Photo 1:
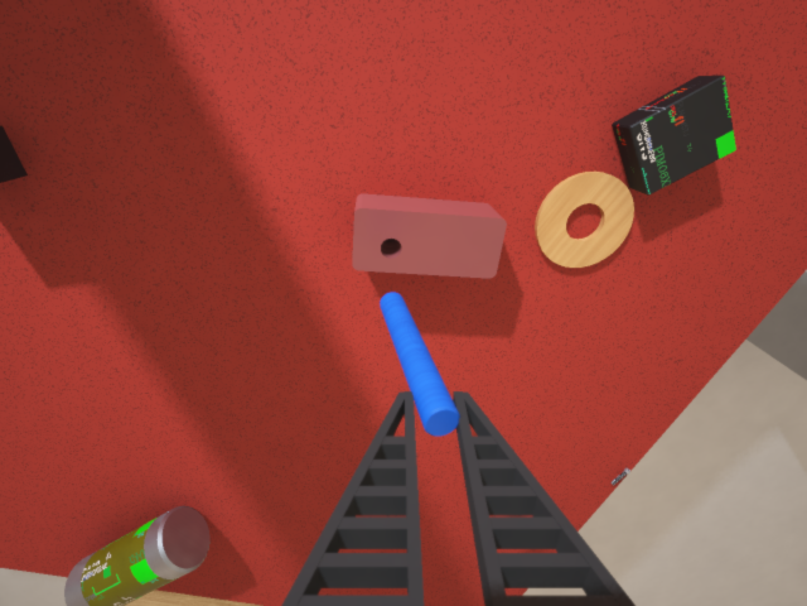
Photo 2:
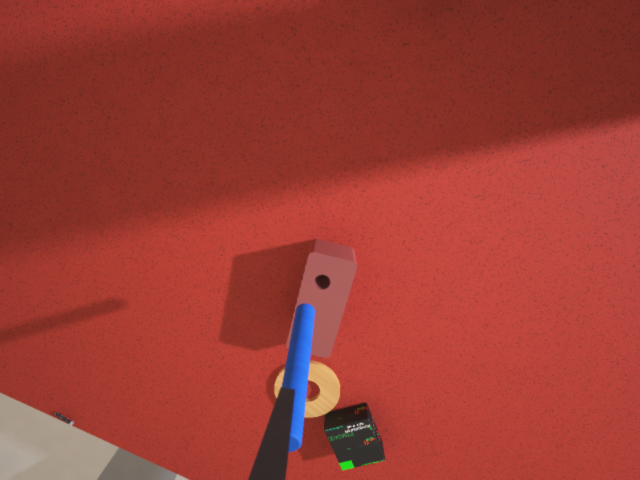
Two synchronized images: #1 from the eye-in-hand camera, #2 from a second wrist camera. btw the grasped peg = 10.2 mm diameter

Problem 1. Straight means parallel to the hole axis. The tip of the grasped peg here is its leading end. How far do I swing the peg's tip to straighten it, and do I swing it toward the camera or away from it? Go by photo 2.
8°, away from the camera
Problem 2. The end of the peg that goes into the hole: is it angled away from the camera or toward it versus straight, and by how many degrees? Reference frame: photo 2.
Toward the camera, 8°
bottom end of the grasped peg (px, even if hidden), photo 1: [391, 302]
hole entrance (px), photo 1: [391, 248]
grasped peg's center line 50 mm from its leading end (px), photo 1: [421, 372]
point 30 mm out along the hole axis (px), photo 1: [394, 272]
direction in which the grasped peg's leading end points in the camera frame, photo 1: [-0.20, -0.44, 0.88]
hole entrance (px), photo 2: [322, 282]
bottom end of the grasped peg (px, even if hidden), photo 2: [305, 310]
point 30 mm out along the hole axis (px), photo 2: [320, 303]
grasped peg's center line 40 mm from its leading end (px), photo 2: [297, 368]
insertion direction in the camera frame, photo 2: [0.05, -0.29, 0.96]
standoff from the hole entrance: 44 mm
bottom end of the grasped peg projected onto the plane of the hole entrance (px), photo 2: [310, 277]
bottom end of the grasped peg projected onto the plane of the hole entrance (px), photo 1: [387, 263]
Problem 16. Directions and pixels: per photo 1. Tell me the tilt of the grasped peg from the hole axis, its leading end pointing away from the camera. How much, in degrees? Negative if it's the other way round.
0
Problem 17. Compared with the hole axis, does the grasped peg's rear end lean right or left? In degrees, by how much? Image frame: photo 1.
right, 8°
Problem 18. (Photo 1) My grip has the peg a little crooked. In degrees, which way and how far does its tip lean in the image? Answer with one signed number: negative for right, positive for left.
8°
